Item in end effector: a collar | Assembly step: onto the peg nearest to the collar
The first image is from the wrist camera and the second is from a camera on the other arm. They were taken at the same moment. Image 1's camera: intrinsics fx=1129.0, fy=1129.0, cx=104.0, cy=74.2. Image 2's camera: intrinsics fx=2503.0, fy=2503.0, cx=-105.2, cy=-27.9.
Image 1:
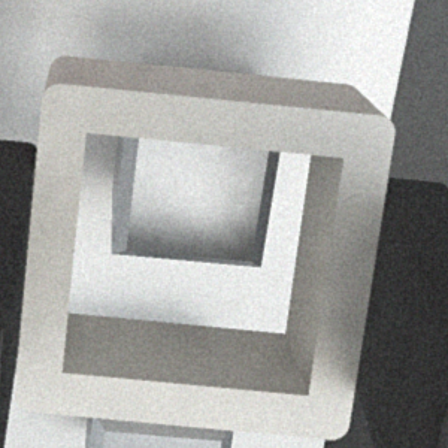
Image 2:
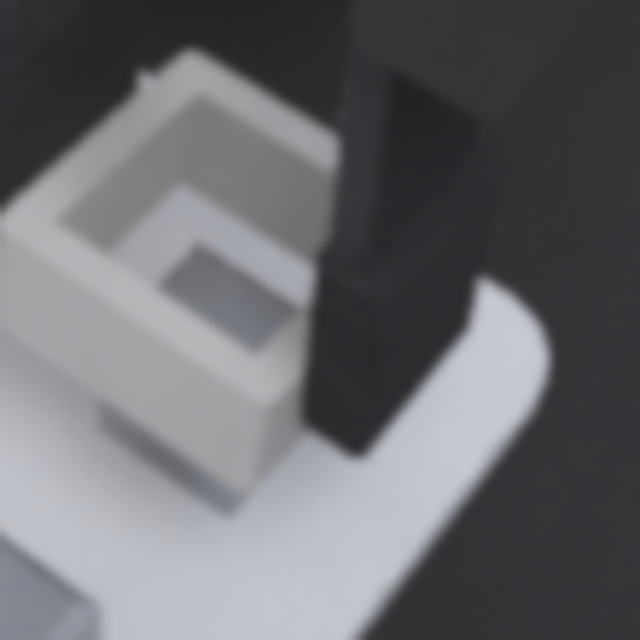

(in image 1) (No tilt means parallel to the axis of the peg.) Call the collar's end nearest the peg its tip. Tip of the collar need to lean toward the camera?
Yes
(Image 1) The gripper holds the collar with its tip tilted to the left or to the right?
The tip is tilted to the left.
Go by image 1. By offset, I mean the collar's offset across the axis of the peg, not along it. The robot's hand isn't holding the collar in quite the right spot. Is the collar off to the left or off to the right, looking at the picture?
It's off to the left.
